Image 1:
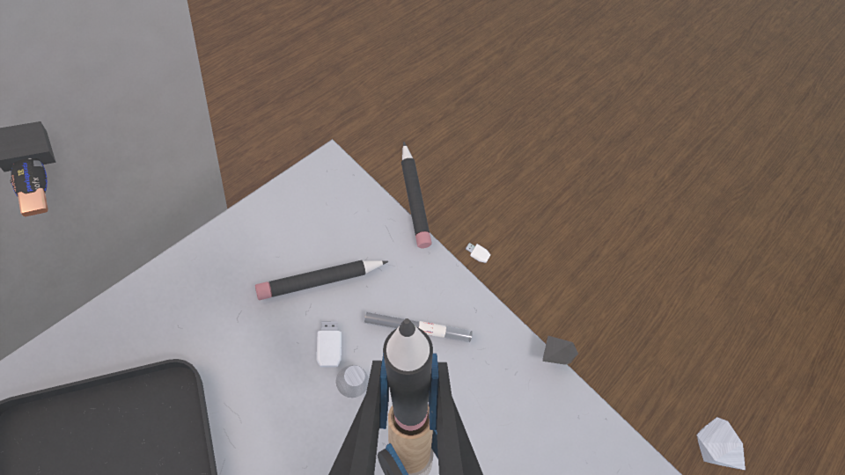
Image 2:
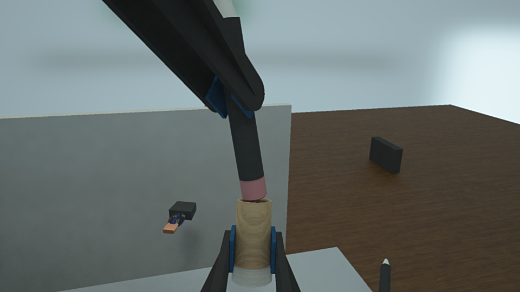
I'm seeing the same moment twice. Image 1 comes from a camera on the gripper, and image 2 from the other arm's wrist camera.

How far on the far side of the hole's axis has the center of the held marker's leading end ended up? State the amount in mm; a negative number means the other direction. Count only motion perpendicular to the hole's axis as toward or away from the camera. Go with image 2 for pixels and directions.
0.5
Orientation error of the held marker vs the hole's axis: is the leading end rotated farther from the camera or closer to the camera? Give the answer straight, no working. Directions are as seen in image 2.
Farther
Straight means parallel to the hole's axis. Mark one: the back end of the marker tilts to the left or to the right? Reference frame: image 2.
left
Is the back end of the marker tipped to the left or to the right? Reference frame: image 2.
left
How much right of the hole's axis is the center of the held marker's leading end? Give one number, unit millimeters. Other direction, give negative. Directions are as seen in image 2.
0.2
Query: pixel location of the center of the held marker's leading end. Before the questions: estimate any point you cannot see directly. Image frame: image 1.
x=410, y=413
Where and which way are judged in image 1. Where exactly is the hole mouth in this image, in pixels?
x=410, y=417
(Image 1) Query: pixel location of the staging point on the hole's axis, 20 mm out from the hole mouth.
x=411, y=393
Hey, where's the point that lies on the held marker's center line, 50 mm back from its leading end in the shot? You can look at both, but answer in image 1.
x=409, y=387
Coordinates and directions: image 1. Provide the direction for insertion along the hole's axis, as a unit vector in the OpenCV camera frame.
[-0.03, 0.71, 0.71]
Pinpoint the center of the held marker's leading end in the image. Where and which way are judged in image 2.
x=254, y=196
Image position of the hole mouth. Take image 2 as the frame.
x=254, y=200
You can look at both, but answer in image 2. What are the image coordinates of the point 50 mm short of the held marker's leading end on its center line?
x=240, y=110
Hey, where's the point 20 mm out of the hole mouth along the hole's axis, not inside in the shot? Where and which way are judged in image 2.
x=255, y=165
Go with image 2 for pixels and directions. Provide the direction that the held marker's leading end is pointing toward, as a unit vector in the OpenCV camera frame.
[0.15, 0.96, 0.23]
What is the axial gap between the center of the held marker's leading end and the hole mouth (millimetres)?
2.0 mm
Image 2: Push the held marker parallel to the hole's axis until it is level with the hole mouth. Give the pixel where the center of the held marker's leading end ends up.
x=254, y=200
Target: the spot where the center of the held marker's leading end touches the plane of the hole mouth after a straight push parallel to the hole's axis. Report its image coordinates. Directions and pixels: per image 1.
x=410, y=415
